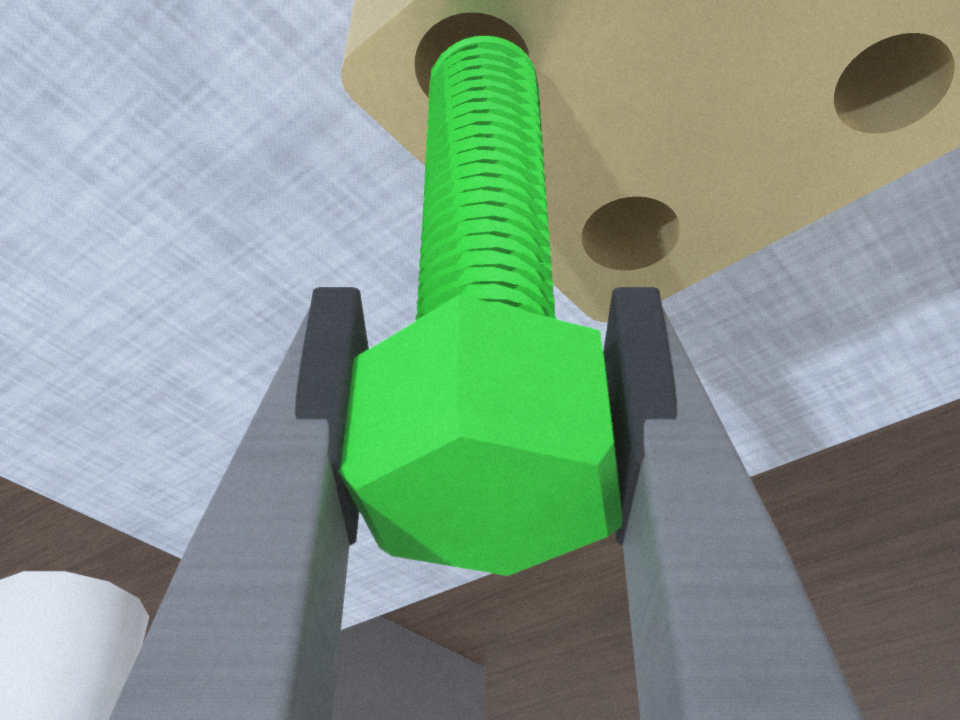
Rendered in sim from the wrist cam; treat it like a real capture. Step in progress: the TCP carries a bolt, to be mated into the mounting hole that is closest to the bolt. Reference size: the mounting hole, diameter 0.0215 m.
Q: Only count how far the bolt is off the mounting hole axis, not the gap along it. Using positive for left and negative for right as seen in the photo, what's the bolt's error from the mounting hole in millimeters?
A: -2.2 mm

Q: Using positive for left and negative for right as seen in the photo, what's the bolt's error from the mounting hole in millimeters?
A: -2.2 mm

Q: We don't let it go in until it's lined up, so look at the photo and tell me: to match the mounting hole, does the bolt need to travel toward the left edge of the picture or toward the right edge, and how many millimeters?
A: Toward the left edge, 2.2 mm
